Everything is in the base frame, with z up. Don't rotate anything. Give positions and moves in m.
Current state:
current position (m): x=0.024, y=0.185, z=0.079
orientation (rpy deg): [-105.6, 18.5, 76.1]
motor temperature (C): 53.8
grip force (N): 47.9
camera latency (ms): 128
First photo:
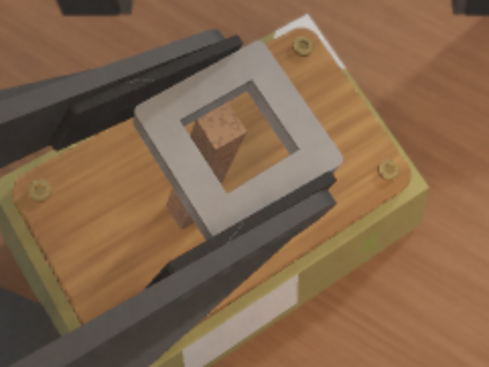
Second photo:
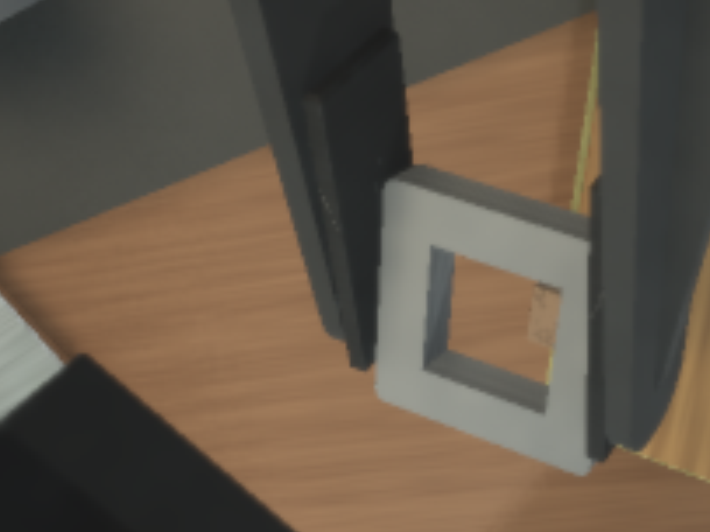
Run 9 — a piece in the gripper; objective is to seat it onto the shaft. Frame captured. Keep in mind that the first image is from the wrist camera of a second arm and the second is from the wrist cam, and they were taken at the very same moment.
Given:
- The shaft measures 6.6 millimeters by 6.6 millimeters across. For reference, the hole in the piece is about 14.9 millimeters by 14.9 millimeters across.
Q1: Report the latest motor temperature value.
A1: 53.8 C
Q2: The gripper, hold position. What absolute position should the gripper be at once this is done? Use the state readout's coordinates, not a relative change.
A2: x=0.024, y=0.185, z=0.079
